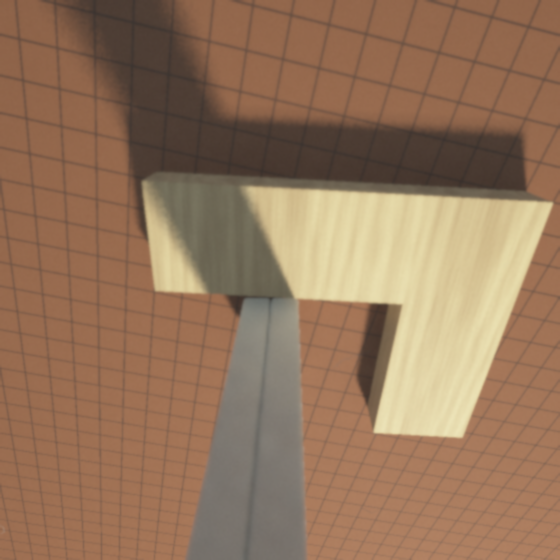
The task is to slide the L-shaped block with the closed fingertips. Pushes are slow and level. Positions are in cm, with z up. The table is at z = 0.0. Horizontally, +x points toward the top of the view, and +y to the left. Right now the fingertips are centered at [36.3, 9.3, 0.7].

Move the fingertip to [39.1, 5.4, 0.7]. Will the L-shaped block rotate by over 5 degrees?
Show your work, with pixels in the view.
The push goes from [271, 327] to [420, 241].
In the view, it goes mostly right.
The center of mass is at [371, 288].
The push's line passes above the center of mass.
Pushing right, above the center of mass, turns it clockwise.
Answer: Yes

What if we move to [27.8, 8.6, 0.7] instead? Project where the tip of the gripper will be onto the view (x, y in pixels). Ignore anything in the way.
[292, 504]

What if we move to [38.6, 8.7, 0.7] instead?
[292, 257]
